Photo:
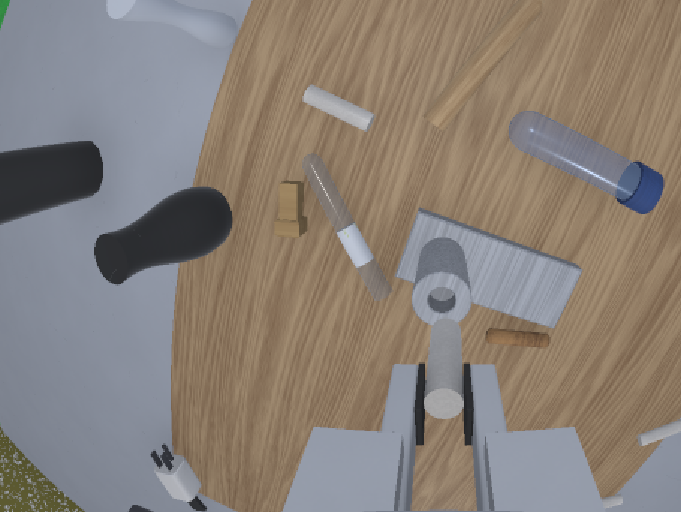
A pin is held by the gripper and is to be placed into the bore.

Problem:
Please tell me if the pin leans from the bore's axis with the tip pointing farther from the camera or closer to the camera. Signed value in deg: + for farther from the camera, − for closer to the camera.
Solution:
0
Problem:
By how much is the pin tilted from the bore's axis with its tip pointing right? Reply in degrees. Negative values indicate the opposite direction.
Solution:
1
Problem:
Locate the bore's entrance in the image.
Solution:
[441, 300]
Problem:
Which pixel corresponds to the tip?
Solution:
[445, 331]
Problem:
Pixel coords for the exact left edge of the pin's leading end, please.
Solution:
[430, 331]
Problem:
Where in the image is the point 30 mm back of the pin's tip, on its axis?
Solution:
[444, 389]
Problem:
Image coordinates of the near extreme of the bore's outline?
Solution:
[441, 288]
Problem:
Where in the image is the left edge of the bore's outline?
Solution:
[427, 300]
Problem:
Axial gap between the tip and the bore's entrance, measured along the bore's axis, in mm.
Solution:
24.8 mm
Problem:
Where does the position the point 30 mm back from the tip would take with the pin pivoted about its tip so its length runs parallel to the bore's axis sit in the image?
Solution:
[446, 389]
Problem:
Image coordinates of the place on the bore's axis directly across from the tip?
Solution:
[441, 333]
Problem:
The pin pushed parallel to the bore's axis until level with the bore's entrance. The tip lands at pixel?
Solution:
[445, 299]
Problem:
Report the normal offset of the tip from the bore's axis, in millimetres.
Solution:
1.6 mm
